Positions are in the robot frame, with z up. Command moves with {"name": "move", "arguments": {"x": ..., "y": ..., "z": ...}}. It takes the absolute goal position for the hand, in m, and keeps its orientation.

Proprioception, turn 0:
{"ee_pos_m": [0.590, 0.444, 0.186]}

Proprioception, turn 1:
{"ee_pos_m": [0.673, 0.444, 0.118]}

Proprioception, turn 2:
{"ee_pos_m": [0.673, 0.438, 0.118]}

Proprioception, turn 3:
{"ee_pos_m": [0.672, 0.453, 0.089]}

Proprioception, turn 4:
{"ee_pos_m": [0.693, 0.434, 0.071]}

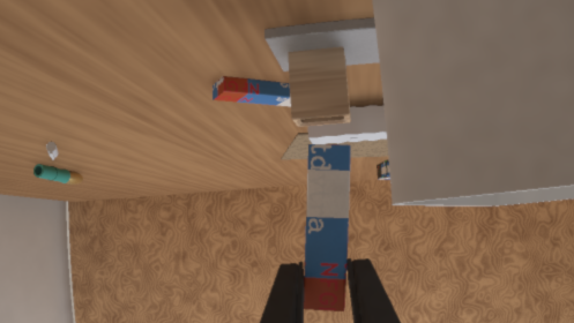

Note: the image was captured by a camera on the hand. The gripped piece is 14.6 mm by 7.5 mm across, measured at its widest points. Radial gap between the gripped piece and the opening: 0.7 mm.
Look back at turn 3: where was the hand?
[0.672, 0.453, 0.089]
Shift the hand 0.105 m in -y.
{"name": "move", "arguments": {"x": 0.693, "y": 0.329, "z": 0.071}}
